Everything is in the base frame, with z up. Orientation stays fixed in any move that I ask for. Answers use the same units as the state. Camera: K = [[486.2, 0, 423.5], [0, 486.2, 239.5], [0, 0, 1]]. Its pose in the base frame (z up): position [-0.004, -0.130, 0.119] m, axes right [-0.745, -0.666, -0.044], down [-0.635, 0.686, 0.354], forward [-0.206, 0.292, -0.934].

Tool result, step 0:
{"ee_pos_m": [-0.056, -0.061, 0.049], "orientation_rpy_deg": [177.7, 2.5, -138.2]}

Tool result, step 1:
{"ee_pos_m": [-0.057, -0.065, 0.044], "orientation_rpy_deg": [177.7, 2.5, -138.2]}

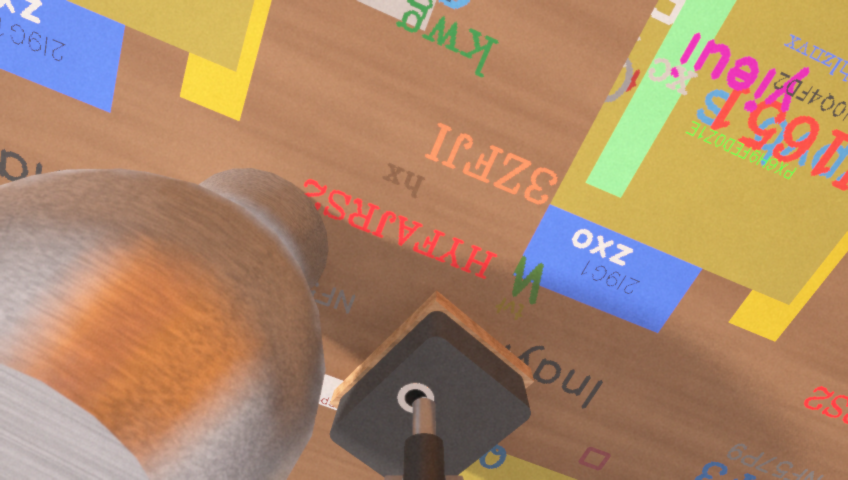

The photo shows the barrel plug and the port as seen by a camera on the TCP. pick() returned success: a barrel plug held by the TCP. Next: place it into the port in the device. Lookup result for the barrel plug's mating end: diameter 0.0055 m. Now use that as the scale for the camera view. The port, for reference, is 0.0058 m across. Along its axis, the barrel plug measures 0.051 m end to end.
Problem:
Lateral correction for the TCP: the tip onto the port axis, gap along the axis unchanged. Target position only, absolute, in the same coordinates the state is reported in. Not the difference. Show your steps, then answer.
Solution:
Now at [-0.057, -0.065, 0.044]
Move by [0.000, 0.003, 0.000]
x: -0.057 + 0.000 = -0.057
y: -0.065 + 0.003 = -0.062
z: 0.044 + 0.000 = 0.044
Final answer: [-0.057, -0.062, 0.044]
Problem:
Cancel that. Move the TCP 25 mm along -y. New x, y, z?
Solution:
[-0.057, -0.090, 0.044]
